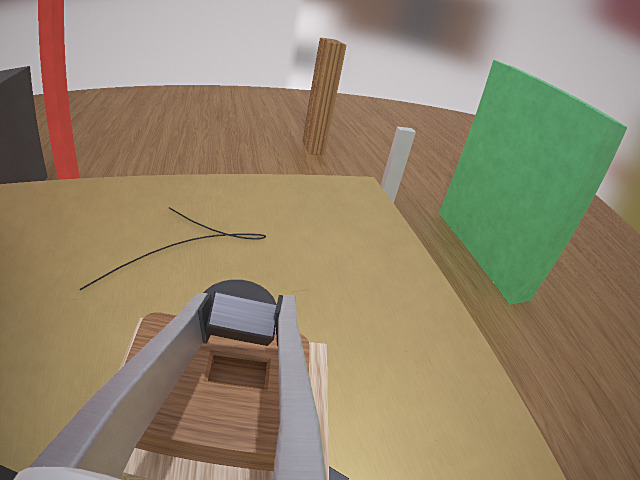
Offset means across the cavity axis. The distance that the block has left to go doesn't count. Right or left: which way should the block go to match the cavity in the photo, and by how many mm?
Left, 1.2 mm
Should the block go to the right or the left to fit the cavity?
It should go to the left.
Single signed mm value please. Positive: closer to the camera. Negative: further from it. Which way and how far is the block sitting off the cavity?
-6.5
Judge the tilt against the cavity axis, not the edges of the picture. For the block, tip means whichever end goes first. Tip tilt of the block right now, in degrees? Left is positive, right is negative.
+5°
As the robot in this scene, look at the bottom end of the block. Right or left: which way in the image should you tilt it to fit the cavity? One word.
right
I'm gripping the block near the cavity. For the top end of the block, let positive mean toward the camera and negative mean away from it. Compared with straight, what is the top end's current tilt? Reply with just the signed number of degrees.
25
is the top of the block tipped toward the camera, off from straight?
yes
